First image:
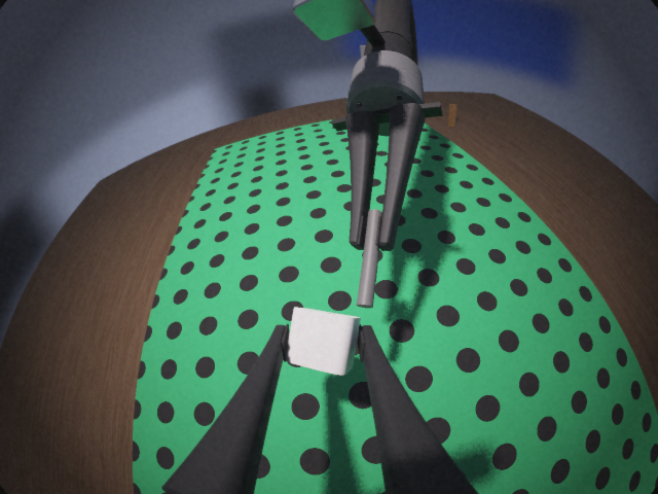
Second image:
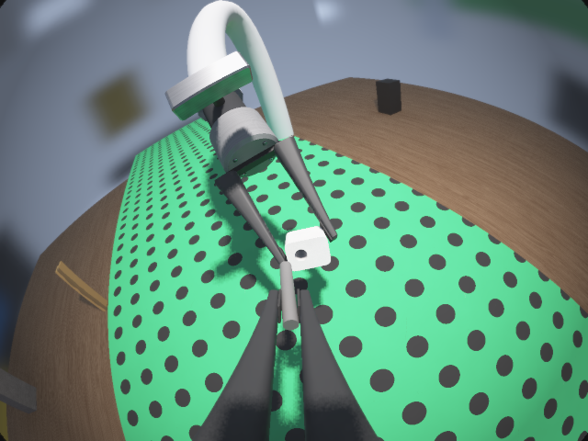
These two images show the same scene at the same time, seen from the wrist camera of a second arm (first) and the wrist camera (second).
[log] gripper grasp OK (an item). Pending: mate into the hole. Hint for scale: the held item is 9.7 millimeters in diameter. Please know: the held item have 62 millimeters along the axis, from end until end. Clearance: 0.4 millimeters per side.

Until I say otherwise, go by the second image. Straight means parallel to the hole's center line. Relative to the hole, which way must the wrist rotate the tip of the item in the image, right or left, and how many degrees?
Right, 5 degrees

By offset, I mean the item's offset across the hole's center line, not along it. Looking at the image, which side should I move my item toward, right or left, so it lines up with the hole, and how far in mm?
Right, 12.8 mm

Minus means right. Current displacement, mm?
12.8 mm

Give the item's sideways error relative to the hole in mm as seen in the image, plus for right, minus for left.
-12.8 mm

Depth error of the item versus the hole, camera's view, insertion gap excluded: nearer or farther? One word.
farther

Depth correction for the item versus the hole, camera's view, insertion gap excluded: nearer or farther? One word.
nearer

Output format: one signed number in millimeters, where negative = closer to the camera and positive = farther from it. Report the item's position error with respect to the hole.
6.7

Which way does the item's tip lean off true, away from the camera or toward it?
Toward

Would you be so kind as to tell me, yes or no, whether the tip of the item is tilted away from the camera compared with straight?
No
